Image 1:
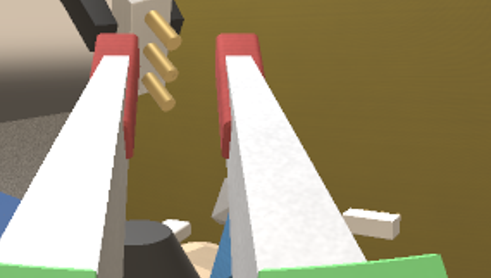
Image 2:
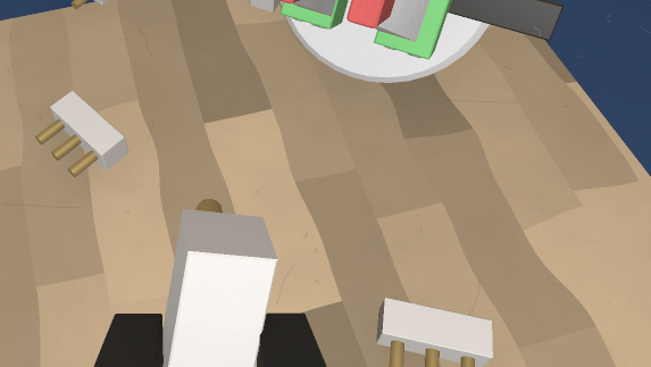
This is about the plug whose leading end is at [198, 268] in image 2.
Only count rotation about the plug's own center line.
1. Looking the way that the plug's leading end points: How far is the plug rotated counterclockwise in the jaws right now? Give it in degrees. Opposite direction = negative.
-9

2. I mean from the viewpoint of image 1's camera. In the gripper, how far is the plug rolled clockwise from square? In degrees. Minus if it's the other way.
-9

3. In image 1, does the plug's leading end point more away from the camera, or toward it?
Toward
